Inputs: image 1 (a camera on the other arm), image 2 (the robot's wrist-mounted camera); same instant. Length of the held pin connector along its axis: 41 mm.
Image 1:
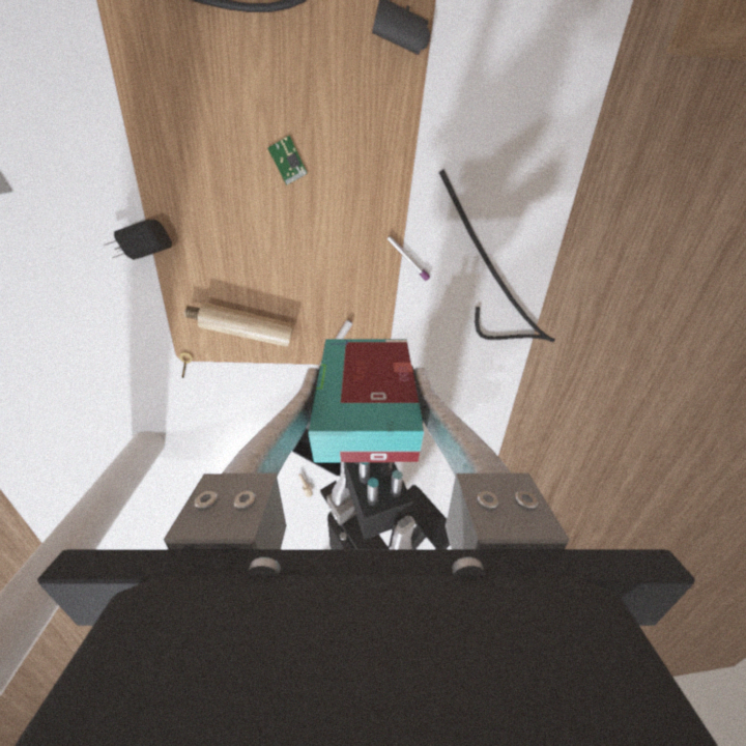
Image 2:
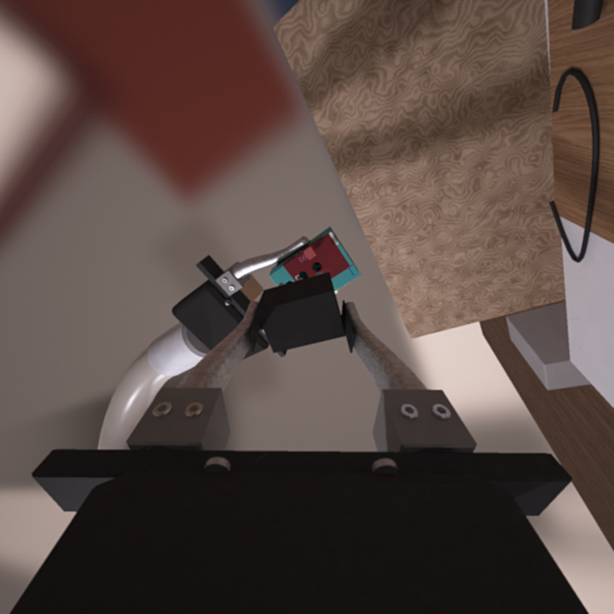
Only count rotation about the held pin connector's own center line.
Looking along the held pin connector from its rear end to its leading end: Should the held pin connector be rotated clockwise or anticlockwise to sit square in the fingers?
Clockwise
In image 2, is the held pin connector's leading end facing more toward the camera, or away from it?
Away
